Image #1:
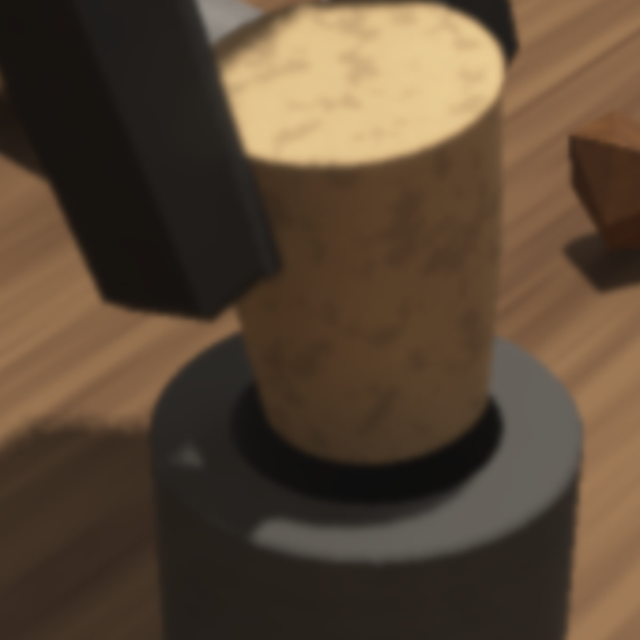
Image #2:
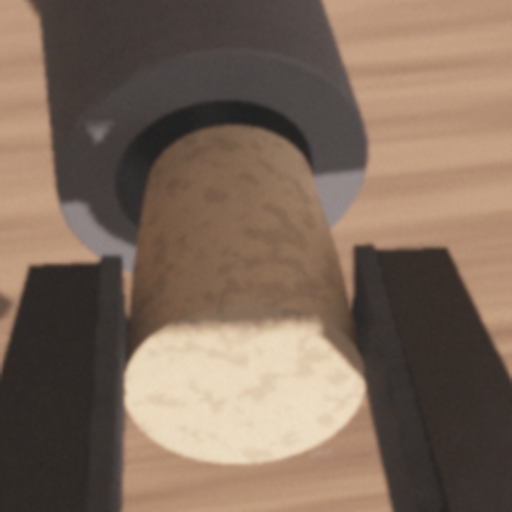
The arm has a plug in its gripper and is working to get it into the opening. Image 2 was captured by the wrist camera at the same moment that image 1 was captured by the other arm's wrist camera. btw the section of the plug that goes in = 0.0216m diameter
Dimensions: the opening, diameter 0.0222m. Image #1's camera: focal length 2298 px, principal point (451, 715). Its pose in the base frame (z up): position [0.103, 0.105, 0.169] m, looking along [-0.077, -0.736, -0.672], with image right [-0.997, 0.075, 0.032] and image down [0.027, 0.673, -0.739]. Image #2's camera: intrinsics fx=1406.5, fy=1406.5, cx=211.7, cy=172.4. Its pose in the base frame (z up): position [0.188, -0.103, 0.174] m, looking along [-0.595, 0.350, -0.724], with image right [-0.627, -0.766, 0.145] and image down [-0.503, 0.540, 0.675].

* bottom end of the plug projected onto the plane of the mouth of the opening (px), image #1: (376, 414)
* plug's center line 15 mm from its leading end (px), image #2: (237, 287)
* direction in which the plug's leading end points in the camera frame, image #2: [-0.04, -0.65, 0.76]
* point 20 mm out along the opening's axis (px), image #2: (243, 311)
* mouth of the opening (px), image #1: (367, 422)
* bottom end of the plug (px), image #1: (376, 389)

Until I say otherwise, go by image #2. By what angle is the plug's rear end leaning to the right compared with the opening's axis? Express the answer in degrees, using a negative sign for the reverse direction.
-6

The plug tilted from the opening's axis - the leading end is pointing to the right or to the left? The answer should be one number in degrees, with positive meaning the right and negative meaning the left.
6
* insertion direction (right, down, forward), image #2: [-0.15, -0.67, 0.72]

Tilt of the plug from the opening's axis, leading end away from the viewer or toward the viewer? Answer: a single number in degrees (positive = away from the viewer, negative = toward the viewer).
3

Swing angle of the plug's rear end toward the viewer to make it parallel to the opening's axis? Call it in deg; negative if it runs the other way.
-3
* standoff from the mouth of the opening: 2.4 mm
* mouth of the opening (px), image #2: (214, 176)

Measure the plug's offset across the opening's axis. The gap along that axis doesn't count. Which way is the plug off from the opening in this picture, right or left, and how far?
Right, 1.3 mm

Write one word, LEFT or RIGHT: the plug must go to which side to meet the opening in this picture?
LEFT
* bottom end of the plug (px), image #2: (229, 190)
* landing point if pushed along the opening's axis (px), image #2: (226, 175)
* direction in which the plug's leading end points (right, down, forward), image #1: [0.06, 0.69, 0.72]
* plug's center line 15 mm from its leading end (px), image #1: (360, 232)
